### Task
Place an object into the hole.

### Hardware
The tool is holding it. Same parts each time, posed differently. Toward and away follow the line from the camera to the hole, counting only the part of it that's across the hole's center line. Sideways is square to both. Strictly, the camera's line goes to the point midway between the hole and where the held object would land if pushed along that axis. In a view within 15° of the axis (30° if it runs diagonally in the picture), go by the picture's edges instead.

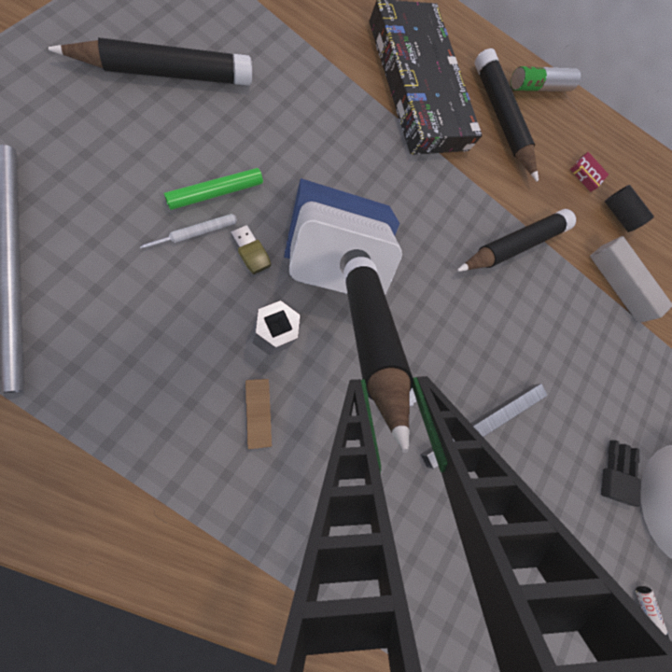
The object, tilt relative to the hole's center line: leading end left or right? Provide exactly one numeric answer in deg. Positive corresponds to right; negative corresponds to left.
0

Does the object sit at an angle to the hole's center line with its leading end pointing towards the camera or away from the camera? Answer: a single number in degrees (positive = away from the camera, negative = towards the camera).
0
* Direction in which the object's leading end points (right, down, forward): [-0.07, -0.56, 0.82]

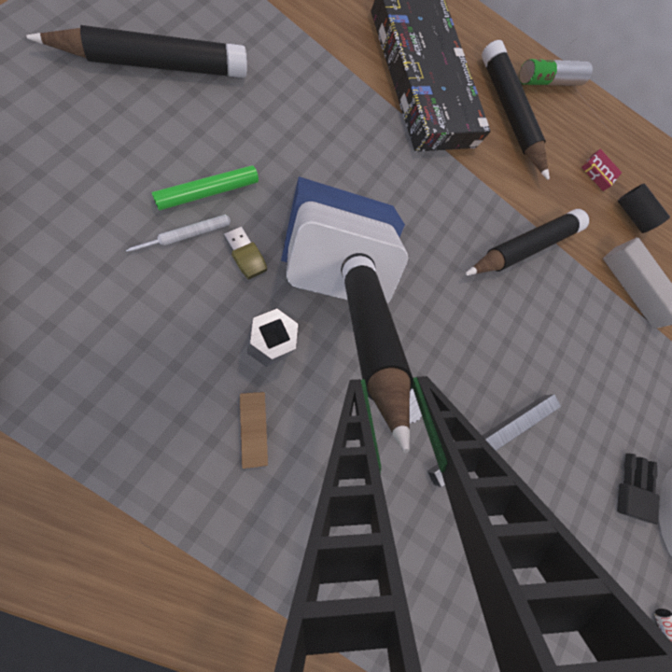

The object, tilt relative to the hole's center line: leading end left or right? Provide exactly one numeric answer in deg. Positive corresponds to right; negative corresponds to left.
0

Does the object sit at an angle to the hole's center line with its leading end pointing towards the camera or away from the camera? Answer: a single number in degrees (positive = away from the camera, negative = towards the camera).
0
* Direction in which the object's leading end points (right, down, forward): [-0.07, -0.57, 0.82]

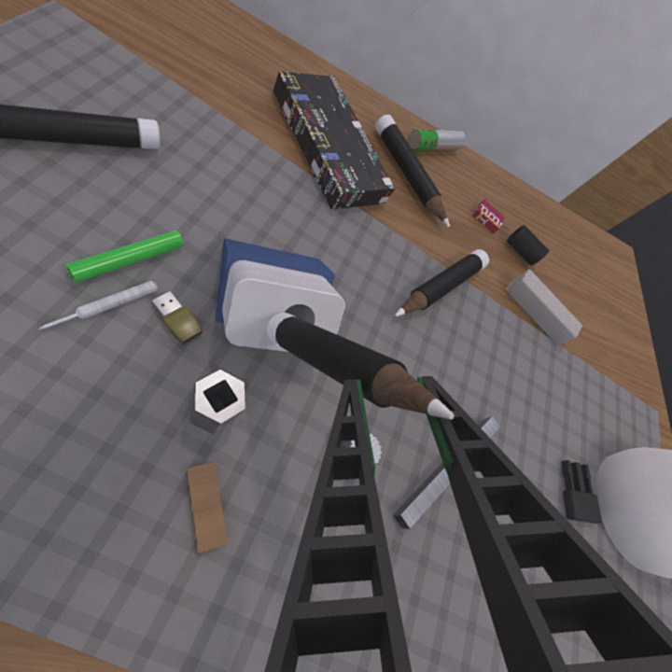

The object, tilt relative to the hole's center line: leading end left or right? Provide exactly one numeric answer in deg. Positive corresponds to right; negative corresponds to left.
-17

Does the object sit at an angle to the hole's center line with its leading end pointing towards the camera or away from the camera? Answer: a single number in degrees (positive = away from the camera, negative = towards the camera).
4
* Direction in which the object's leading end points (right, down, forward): [-0.53, -0.23, 0.82]

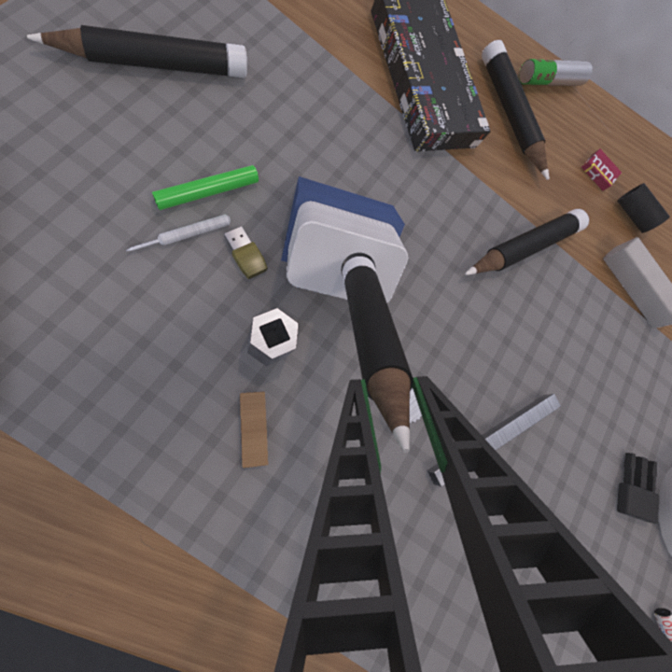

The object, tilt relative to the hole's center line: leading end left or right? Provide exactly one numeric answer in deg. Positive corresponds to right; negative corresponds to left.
0

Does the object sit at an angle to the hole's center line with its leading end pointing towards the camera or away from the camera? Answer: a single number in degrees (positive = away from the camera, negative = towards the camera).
0
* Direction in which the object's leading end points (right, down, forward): [-0.07, -0.57, 0.82]

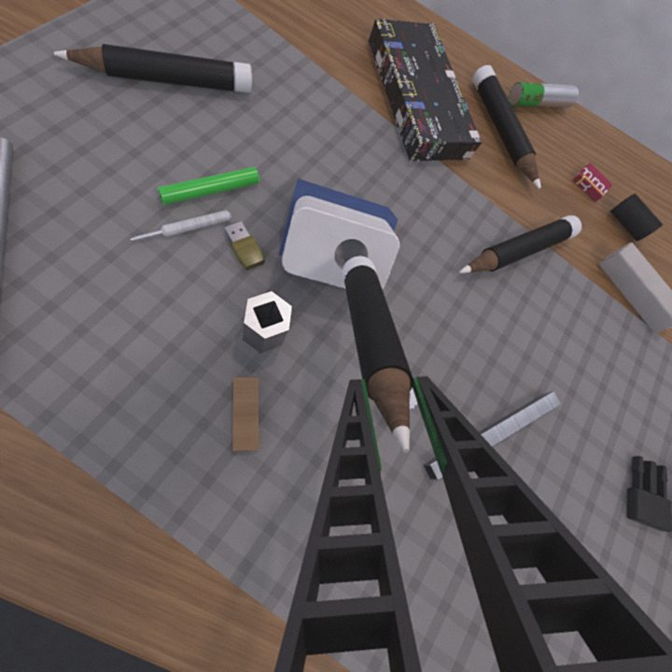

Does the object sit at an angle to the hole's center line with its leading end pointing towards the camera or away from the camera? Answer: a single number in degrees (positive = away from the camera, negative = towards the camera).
-6
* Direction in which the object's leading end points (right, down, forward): [-0.07, -0.57, 0.82]

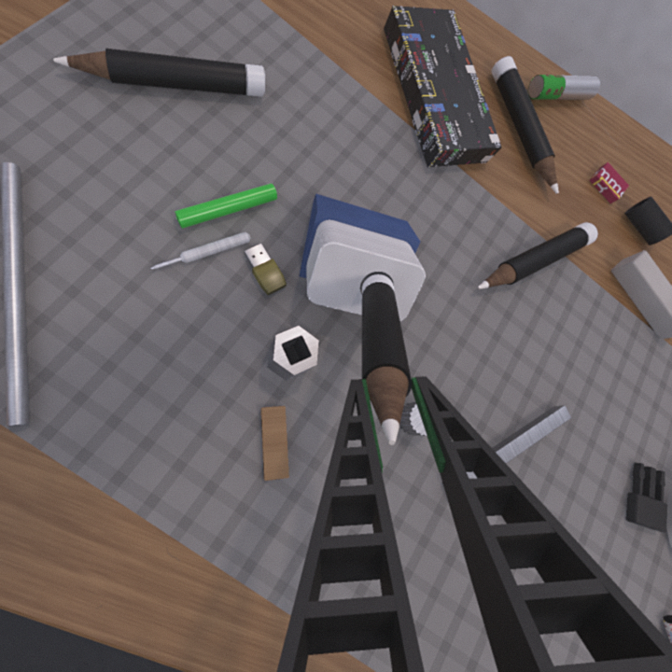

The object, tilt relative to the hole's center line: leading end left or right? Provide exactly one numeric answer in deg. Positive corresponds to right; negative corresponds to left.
5

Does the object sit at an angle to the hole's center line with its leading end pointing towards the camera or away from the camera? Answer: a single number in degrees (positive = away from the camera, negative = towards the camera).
9
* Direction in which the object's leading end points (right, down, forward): [0.05, -0.47, 0.88]

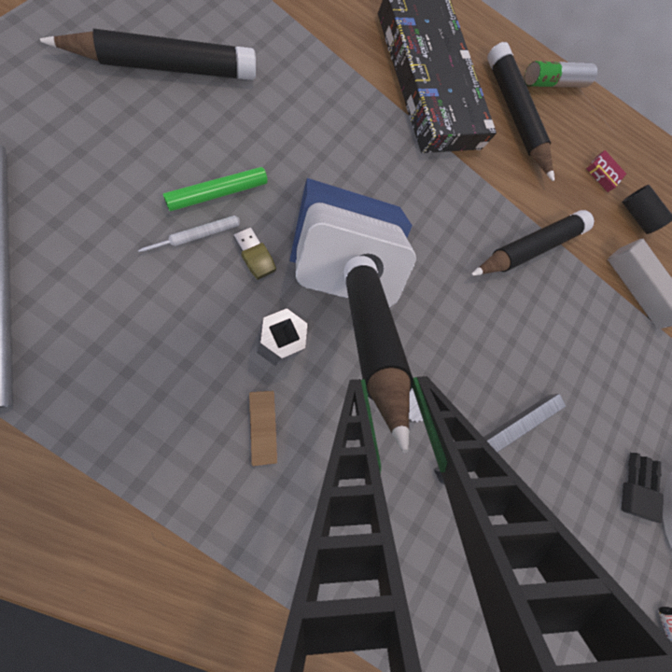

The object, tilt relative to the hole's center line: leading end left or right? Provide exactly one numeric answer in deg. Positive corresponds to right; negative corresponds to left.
0

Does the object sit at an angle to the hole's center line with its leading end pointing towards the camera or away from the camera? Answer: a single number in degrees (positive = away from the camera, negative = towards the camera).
0
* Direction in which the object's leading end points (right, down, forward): [-0.07, -0.57, 0.82]

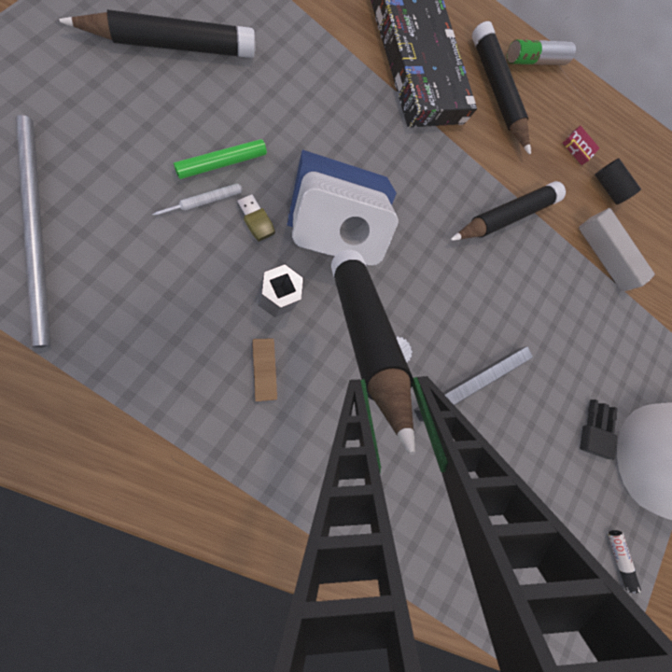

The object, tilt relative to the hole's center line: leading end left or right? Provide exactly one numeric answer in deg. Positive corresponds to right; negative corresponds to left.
-4
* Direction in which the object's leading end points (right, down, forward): [-0.14, -0.60, 0.79]
